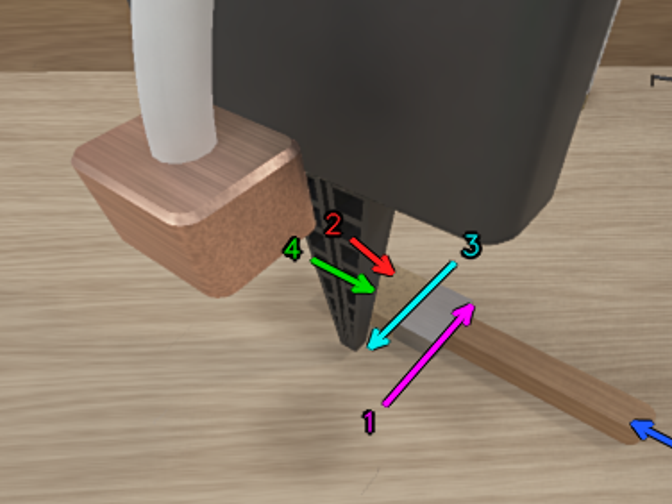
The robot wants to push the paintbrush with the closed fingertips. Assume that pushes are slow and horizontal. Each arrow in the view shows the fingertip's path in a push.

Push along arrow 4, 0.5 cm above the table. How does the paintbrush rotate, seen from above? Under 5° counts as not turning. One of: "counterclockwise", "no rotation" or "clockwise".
no rotation
